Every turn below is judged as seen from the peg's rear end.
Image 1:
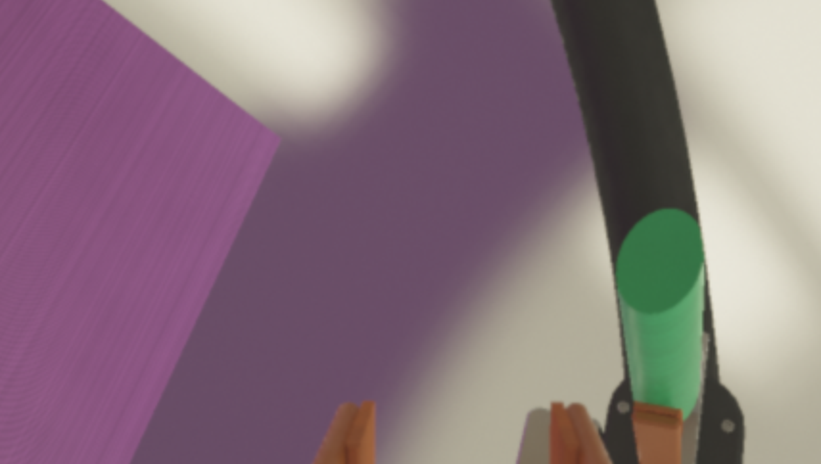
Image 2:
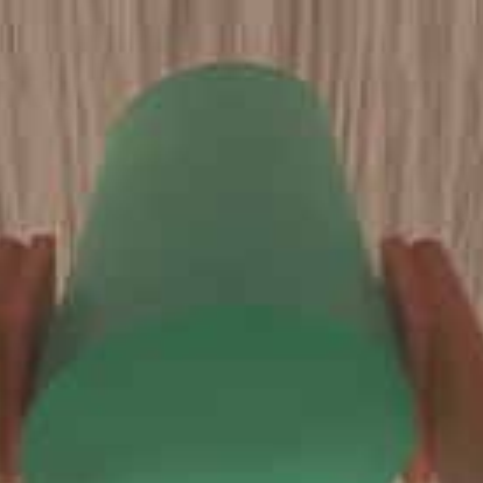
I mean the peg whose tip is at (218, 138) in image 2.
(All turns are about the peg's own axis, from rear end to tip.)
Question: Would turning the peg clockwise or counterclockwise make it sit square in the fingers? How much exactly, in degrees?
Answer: 10° clockwise
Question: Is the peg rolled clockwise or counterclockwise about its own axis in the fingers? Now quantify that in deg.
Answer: 10° counterclockwise
